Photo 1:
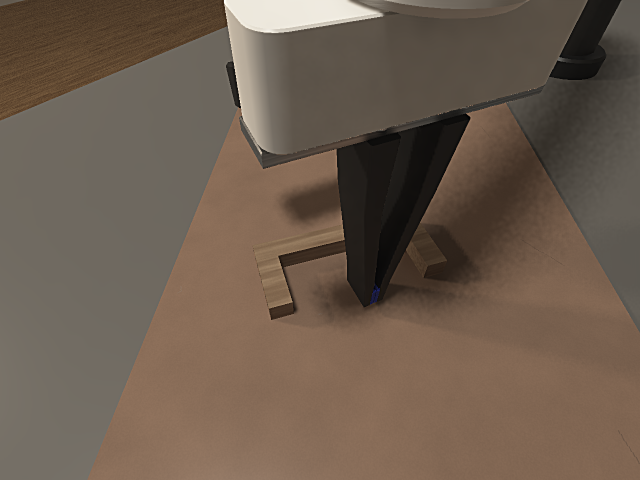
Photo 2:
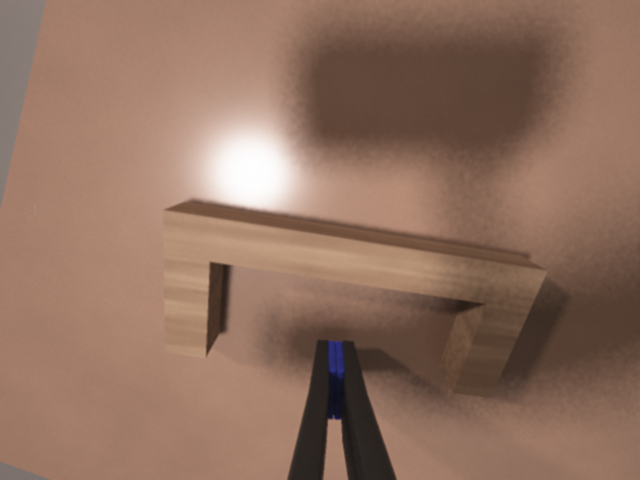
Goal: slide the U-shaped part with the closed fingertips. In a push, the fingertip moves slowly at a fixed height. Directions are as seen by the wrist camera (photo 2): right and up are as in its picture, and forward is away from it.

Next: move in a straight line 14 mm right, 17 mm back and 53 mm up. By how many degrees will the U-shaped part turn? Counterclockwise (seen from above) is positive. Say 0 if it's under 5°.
7
